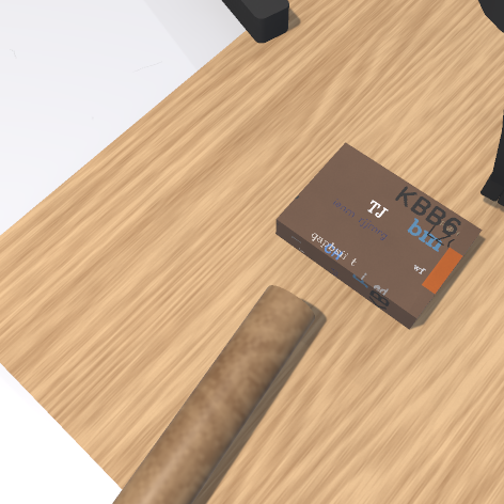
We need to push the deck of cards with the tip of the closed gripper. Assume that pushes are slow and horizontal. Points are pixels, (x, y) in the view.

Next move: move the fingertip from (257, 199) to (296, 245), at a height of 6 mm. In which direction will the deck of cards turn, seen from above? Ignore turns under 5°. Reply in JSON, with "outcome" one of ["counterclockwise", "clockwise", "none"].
{"outcome": "counterclockwise"}
